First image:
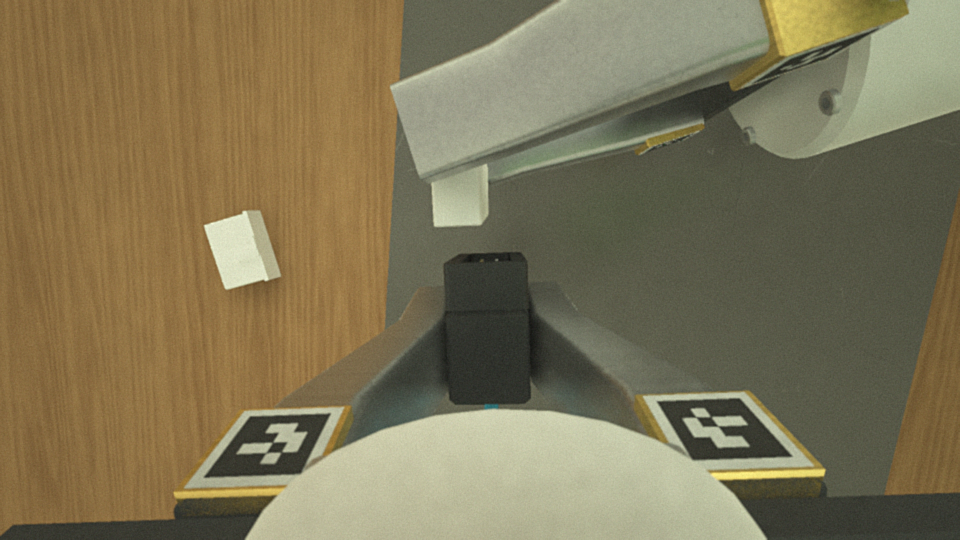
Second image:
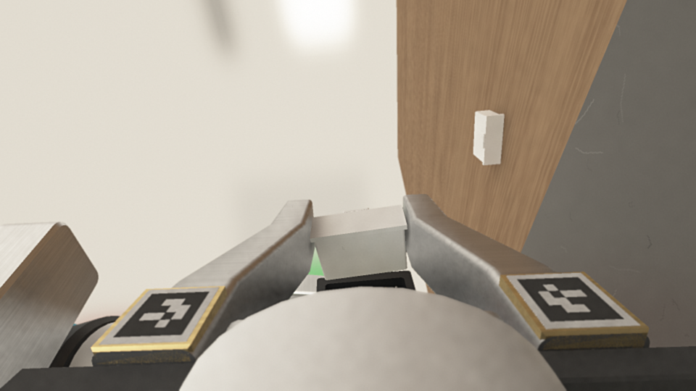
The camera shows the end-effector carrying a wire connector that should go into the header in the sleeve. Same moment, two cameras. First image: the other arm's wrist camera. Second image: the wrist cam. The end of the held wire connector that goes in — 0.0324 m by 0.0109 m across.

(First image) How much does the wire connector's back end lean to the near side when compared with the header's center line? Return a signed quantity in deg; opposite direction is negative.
6
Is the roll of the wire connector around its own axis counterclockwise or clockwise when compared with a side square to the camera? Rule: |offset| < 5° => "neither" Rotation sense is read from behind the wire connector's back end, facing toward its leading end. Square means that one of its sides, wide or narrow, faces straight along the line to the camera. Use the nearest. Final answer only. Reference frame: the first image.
Clockwise
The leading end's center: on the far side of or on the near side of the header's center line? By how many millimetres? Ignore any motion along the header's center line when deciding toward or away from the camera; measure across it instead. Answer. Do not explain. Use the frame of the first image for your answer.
Far side, 0.7 mm
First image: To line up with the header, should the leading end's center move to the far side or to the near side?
Near side
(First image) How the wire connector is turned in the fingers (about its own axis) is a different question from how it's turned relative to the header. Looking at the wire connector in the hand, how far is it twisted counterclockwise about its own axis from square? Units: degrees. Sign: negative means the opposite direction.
2
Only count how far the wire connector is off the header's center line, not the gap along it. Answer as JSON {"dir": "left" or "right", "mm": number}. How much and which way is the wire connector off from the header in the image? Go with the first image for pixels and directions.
{"dir": "left", "mm": 5.7}
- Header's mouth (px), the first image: (487, 256)
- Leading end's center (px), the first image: (464, 220)
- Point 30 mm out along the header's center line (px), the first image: (484, 138)
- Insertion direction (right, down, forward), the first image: [0.03, 1.00, 0.09]
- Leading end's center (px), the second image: (364, 264)
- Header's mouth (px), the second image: (366, 291)
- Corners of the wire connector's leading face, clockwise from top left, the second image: (325, 260), (402, 249), (407, 269), (324, 280)
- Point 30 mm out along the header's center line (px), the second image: (364, 237)
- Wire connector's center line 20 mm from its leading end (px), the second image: (358, 228)
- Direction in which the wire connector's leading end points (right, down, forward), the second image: [0.15, 0.79, 0.59]
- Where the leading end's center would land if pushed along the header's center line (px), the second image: (365, 280)
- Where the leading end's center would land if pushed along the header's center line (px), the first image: (466, 257)
